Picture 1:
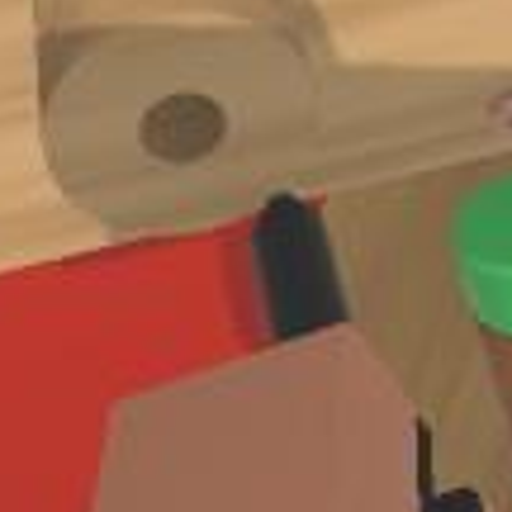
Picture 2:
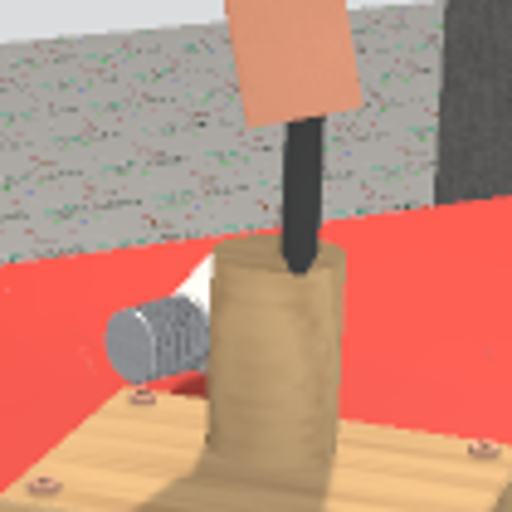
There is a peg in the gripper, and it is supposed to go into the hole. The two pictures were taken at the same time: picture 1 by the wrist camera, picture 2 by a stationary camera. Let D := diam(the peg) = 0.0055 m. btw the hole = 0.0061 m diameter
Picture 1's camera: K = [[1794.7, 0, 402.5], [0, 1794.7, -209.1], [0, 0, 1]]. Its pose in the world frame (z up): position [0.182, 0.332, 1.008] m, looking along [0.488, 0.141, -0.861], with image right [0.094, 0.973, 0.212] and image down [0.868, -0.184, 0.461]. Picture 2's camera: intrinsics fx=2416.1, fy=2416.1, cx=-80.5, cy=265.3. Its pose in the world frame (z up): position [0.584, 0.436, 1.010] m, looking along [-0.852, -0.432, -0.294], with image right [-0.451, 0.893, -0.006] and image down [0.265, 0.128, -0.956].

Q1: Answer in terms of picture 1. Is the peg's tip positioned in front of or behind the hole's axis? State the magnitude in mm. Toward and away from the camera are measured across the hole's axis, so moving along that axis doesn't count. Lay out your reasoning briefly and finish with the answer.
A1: Picture 1: leading end at (281, 205), hole at (183, 127)
Picture 2: leading end at (298, 273), hole at (278, 252)
Let g be the gap along the axis, d the offset away from picture 1's camera, and s the offset to the right in picture 1
s ≈ 5.7 mm
In picture 1 it looks 6.8 mm out along the axis: 0.62 g + 0.78 d - 0.03 s = 6.8
In picture 2 it looks -2.7 mm out along the axis: 0.96 g - 0.27 d - 0.08 s = -2.7
Solving: g = 0.1 mm, d = 8.8 mm
Answer: 8.8 mm behind
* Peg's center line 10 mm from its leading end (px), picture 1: (304, 303)
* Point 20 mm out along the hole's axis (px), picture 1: (218, 336)
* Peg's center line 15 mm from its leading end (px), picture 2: (303, 169)
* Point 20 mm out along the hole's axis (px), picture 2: (284, 118)
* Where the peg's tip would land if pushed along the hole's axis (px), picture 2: (298, 274)
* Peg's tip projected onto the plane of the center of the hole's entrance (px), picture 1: (281, 203)
